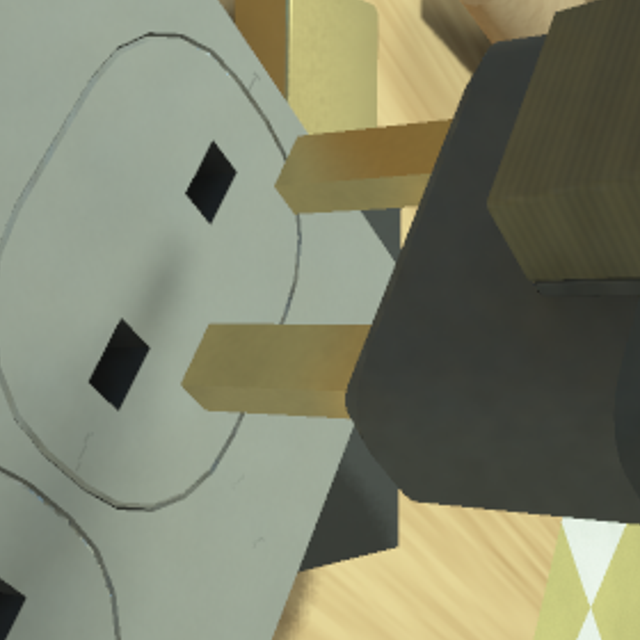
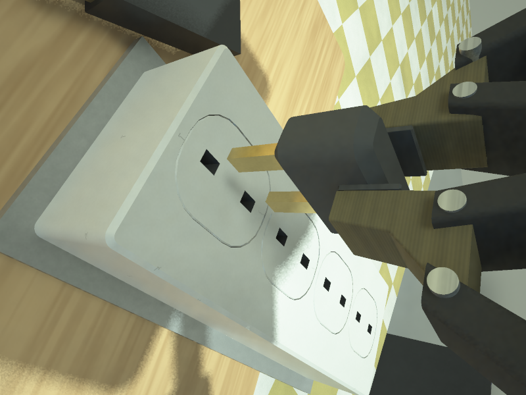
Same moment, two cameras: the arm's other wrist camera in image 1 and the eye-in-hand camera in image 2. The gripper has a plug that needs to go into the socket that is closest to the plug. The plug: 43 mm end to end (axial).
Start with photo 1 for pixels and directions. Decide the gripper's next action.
It's lined up and straight, so slide it straight in.
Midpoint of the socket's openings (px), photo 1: (167, 269)
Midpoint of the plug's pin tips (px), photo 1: (249, 266)
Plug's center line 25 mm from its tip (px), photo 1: (501, 258)
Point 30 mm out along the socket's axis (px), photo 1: (446, 260)
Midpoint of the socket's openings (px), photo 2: (230, 183)
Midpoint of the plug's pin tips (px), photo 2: (253, 182)
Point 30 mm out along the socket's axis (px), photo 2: (310, 180)
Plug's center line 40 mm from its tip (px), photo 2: (382, 178)
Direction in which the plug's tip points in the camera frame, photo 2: [-0.80, 0.00, 0.60]
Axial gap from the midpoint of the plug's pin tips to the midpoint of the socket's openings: 9.8 mm
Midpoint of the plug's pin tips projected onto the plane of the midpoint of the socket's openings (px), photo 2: (230, 183)
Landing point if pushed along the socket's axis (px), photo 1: (167, 269)
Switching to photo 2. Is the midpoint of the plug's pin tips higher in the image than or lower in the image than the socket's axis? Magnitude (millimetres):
0.0 mm
